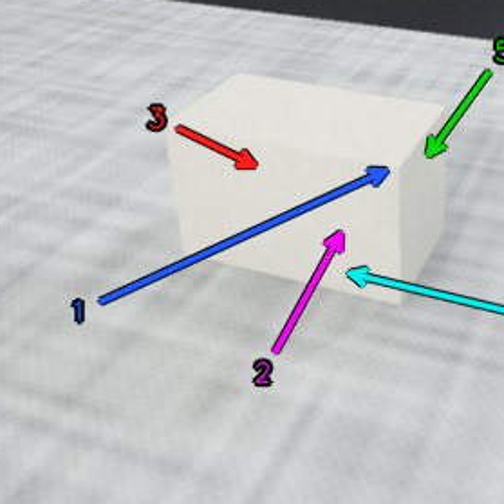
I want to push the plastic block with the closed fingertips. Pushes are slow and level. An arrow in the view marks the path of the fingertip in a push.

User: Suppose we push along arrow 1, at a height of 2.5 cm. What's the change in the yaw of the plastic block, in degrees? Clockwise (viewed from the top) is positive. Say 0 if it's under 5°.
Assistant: -26
